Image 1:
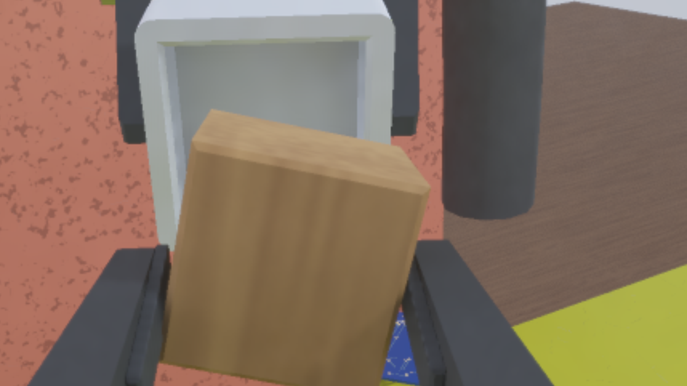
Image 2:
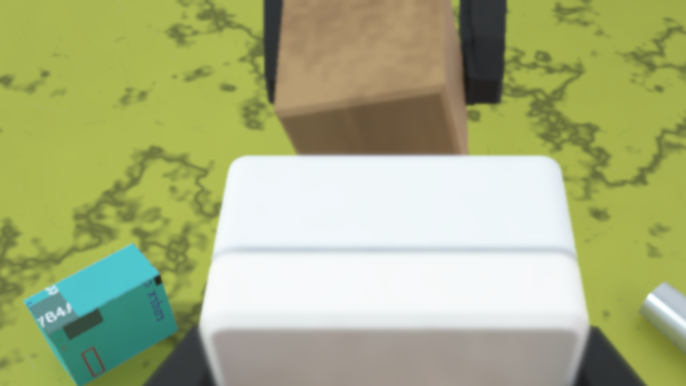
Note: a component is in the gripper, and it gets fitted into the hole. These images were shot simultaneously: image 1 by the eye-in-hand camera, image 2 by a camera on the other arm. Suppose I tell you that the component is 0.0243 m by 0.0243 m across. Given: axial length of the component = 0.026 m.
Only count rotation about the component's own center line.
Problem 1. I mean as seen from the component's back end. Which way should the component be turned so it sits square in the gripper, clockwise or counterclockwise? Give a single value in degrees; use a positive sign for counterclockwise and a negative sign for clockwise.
+13
